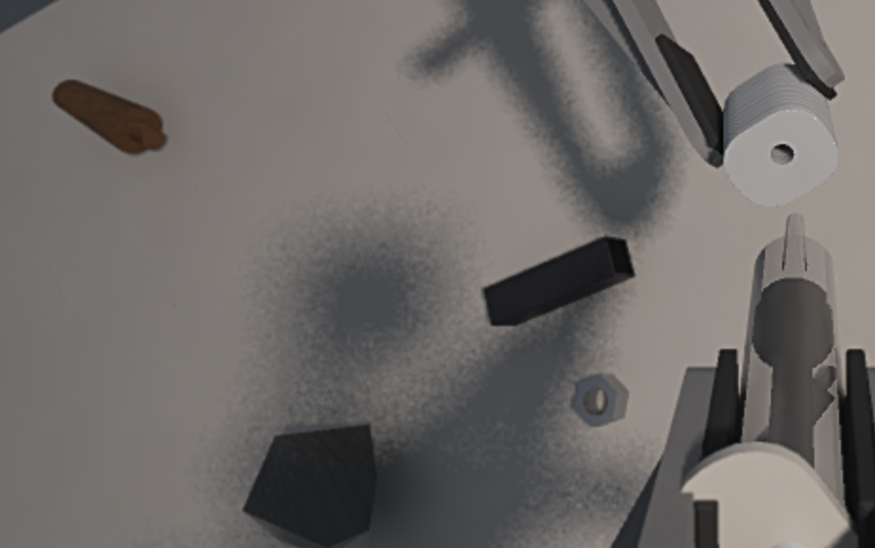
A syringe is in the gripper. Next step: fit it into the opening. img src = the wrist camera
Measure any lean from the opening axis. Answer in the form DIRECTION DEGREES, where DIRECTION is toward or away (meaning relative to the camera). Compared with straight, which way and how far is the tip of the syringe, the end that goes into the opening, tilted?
away 13.1
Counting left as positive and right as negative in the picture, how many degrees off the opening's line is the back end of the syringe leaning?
2.9°
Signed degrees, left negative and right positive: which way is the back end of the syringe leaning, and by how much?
-2.9°
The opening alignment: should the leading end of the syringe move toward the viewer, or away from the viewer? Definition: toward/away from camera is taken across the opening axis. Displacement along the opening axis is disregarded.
Toward
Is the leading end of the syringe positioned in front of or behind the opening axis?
Behind
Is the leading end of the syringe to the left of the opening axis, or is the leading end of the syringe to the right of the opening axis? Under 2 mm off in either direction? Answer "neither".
neither
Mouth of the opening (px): [782, 154]
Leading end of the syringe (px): [795, 221]
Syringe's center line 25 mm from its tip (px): [794, 282]
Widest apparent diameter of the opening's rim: 24 px
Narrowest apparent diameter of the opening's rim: 20 px
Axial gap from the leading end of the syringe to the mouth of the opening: 15 mm
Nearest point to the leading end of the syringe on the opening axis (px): [786, 197]
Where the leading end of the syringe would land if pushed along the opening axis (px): [790, 177]
